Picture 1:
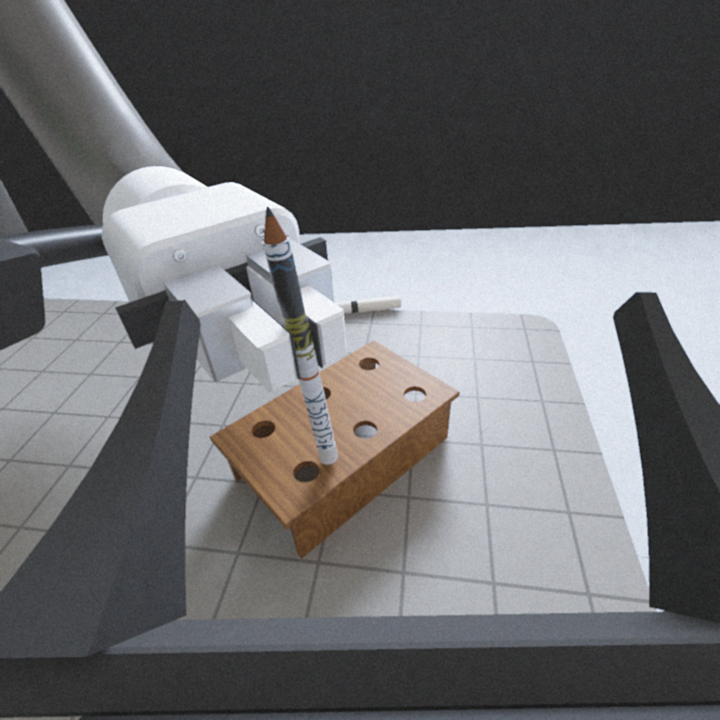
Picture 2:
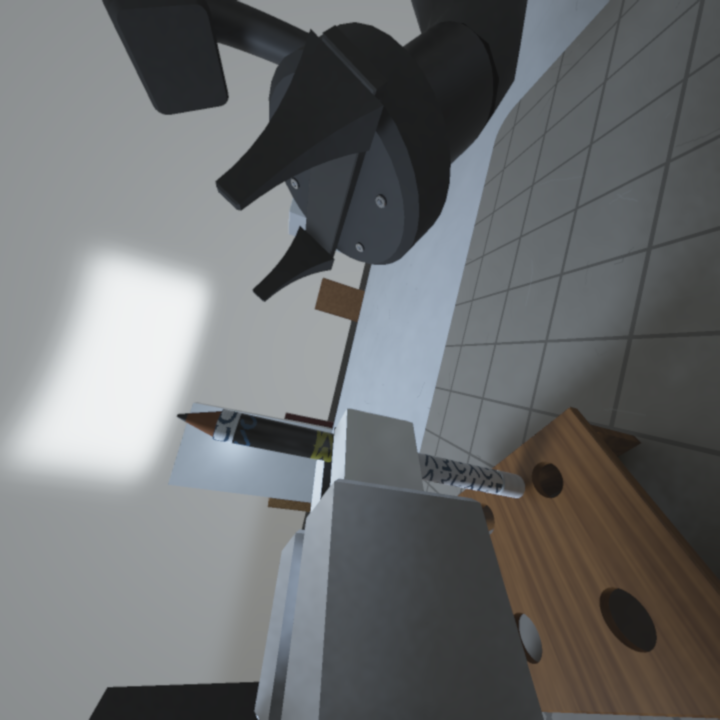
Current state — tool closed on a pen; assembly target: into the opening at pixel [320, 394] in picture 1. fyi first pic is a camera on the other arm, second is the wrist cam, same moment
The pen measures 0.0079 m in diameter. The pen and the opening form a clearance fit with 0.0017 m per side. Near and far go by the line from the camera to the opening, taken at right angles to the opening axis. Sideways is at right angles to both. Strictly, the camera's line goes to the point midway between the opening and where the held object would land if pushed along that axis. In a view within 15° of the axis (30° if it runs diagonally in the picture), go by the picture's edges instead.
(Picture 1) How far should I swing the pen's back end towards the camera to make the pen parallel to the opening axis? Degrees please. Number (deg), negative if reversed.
-1
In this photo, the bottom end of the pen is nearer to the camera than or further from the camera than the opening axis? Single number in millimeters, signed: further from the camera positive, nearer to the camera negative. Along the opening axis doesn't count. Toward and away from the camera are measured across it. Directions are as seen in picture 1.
-43.2
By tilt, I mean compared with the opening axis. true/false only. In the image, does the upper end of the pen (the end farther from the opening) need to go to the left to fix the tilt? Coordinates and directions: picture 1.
false
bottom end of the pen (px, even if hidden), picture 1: [329, 458]
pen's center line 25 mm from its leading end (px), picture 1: [319, 419]
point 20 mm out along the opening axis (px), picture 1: [315, 363]
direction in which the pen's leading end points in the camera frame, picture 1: [0.10, 0.75, 0.65]
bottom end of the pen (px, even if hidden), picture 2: [517, 486]
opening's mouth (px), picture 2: [525, 637]
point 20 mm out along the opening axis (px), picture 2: [471, 636]
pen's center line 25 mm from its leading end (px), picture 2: [461, 474]
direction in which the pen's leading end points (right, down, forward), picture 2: [0.91, 0.29, 0.29]
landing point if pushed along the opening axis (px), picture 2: [520, 486]
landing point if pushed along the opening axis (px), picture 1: [329, 460]
